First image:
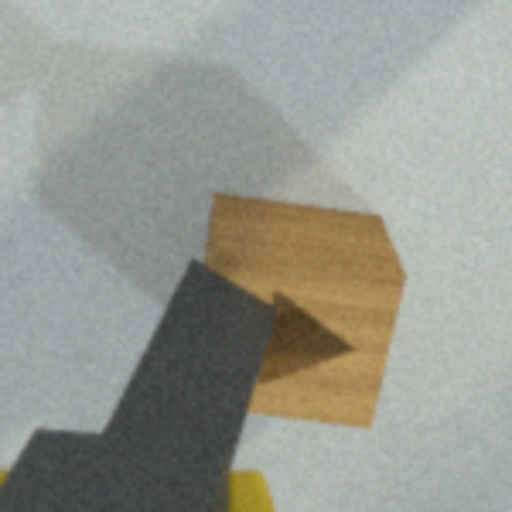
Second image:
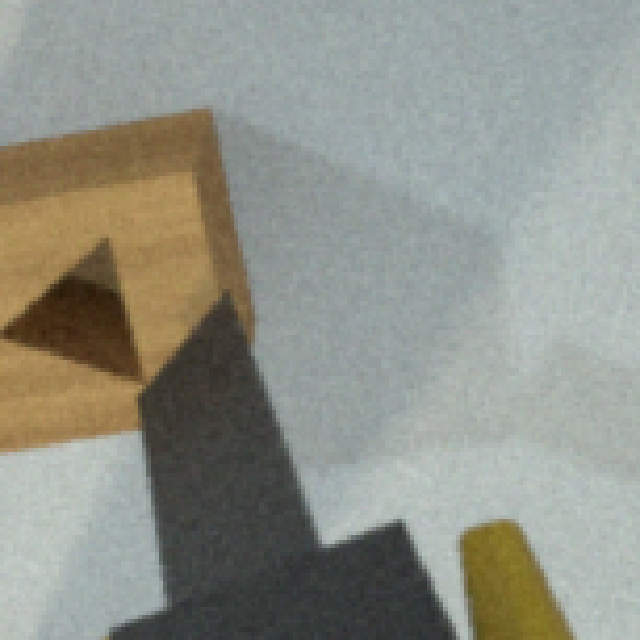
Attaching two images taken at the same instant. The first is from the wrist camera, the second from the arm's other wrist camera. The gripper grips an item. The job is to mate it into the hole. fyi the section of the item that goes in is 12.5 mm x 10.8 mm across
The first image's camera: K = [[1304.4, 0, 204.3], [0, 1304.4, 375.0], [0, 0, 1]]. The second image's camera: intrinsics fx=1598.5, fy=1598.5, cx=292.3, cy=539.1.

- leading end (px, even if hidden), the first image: (221, 304)
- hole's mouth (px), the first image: (296, 342)
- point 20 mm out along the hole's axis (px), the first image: (308, 410)
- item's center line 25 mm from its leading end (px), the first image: (189, 383)
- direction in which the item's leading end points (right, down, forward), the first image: [0.15, -0.39, 0.91]
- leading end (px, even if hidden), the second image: (213, 365)
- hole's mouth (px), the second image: (82, 320)
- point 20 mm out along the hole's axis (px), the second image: (46, 408)
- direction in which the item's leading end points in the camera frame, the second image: [-0.14, -0.43, 0.89]
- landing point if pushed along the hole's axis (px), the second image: (215, 352)
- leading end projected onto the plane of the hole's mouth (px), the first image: (220, 295)
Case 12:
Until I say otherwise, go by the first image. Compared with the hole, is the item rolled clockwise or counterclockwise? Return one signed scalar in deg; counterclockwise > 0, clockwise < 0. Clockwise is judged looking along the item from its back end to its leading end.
8
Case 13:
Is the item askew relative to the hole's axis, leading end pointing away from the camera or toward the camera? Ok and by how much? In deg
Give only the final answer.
away, 3°
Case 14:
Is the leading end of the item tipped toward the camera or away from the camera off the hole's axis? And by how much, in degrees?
away, 3°
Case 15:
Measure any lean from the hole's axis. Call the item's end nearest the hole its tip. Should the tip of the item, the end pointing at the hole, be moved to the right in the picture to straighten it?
No
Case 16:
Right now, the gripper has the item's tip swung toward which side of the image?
Right
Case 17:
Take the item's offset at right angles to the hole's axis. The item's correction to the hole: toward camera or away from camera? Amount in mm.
Away from camera, 7.8 mm.
